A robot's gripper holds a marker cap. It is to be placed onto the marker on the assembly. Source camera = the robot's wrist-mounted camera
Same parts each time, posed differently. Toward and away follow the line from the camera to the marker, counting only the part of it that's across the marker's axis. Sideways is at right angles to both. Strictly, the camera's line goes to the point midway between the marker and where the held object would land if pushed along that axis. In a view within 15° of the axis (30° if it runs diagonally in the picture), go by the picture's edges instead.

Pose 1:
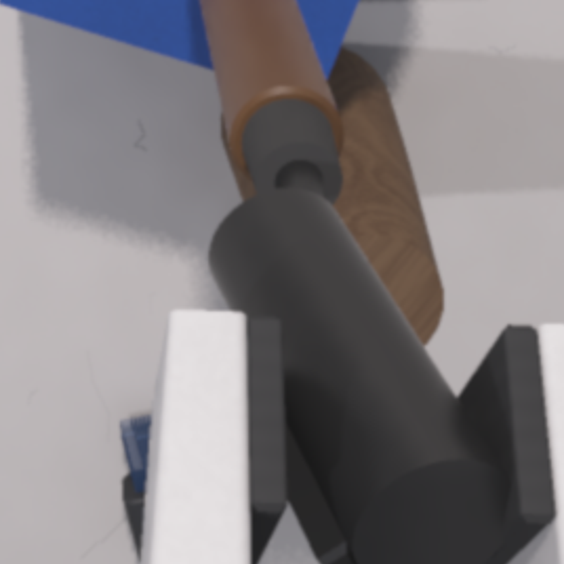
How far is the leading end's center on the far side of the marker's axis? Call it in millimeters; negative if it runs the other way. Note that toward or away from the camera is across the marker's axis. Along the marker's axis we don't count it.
-3.7
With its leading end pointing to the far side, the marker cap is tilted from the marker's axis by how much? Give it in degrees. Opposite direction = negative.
-12
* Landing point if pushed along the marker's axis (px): (260, 186)
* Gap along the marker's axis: 12.8 mm

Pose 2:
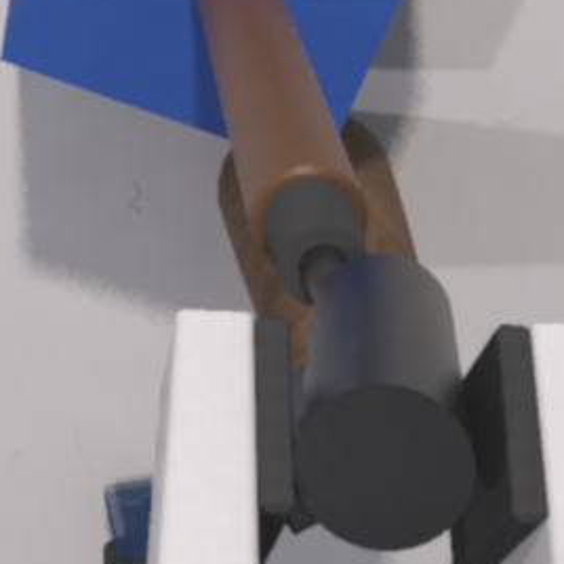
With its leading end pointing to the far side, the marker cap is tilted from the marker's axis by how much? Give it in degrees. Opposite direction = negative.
+12
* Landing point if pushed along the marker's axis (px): (373, 295)
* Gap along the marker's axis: 4.6 mm

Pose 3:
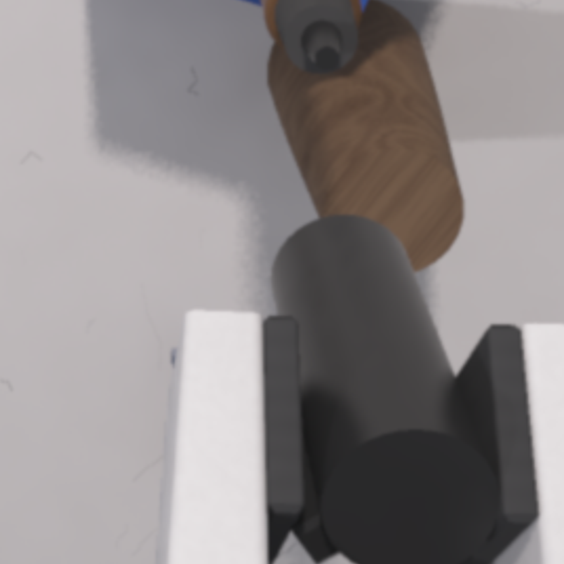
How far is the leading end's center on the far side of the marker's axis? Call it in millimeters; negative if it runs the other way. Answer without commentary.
+3.0
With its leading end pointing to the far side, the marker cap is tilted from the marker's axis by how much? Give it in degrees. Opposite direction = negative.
-2
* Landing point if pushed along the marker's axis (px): (296, 92)
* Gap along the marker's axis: 48.9 mm

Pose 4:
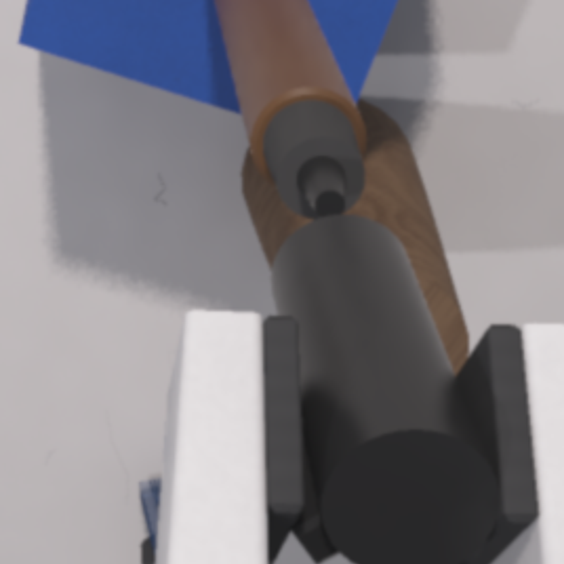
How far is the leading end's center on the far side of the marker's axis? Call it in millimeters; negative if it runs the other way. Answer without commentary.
+2.5
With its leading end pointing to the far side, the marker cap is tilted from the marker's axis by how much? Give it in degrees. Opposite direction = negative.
-4
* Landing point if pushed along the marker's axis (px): (325, 232)
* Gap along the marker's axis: 10.4 mm
